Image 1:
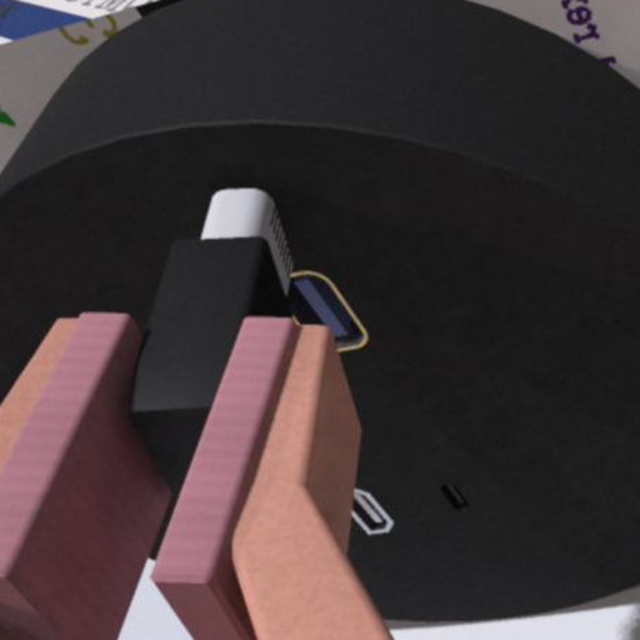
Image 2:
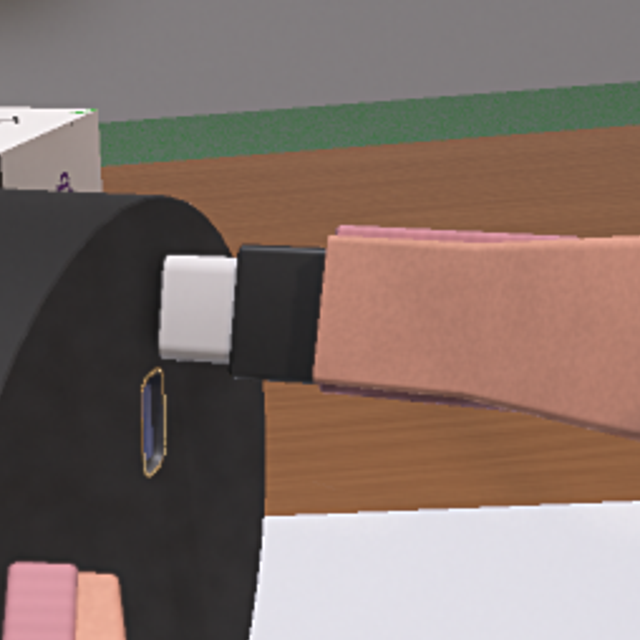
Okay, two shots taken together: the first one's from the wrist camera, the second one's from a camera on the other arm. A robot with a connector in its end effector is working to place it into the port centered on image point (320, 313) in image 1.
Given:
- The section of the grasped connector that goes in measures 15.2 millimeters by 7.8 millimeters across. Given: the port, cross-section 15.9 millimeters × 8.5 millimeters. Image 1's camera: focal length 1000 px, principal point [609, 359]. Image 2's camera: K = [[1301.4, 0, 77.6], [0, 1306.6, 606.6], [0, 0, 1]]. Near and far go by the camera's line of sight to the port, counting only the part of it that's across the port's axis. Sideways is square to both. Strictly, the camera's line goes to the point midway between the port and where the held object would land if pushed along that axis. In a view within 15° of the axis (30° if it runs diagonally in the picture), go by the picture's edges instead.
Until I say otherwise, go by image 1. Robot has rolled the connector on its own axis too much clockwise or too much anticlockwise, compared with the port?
clockwise
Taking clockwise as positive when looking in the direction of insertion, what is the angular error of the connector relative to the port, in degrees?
16.6°
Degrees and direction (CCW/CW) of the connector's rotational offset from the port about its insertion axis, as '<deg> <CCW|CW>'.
16.6 CW
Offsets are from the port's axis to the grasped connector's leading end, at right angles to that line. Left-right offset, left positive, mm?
11.8 mm
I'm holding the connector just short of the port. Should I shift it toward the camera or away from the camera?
I should shift it away from the camera.
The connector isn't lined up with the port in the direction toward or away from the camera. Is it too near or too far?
Too near
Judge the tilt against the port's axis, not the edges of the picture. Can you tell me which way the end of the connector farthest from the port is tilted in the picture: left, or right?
Right
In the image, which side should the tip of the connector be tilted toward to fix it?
Right
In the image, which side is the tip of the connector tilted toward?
Left
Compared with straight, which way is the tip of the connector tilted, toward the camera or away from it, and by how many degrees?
Away from the camera, 3.5°
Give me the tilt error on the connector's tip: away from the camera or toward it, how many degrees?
Away from the camera, 3.5°
